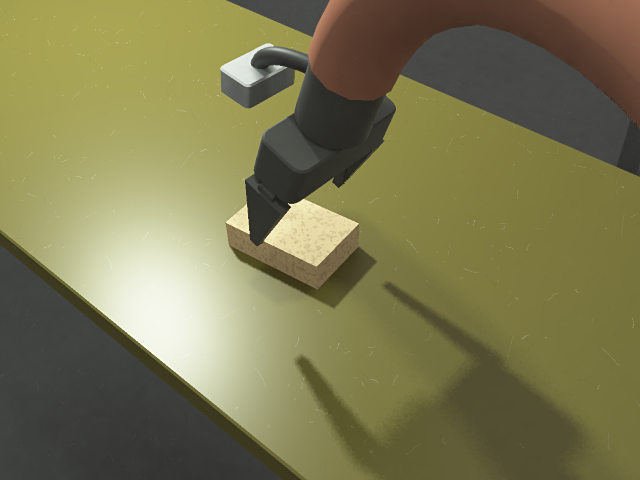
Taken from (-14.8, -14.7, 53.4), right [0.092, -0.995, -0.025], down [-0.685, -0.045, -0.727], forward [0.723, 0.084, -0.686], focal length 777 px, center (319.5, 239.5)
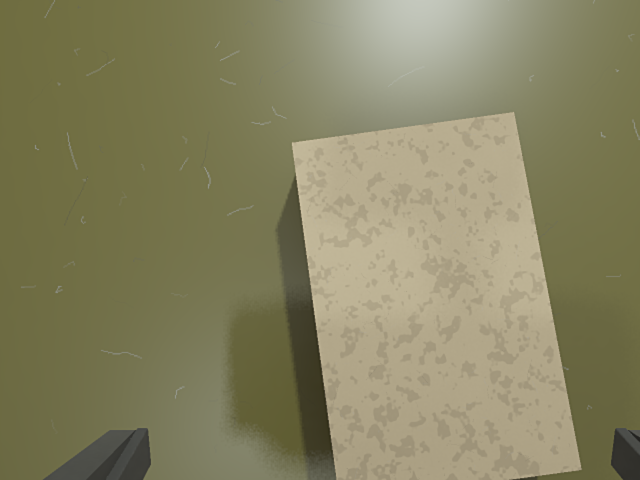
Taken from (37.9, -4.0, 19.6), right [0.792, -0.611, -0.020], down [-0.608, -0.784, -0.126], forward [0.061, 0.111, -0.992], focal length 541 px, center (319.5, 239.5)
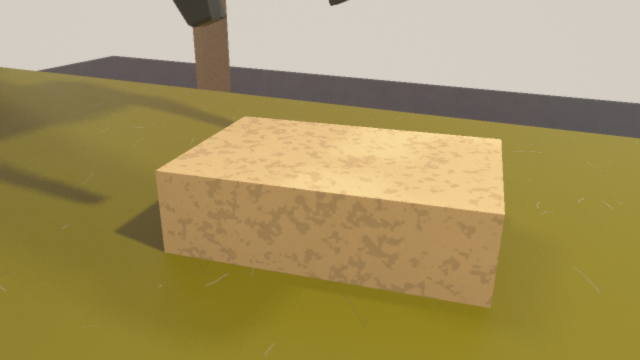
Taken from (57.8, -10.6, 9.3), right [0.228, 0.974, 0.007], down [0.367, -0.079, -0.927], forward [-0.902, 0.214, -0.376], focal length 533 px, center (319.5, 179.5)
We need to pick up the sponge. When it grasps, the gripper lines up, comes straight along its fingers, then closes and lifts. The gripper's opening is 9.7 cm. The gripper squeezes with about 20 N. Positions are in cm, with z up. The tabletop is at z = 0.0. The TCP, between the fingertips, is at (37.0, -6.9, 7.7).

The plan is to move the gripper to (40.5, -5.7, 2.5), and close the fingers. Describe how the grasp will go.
It's held firmly, and lifts cleanly.
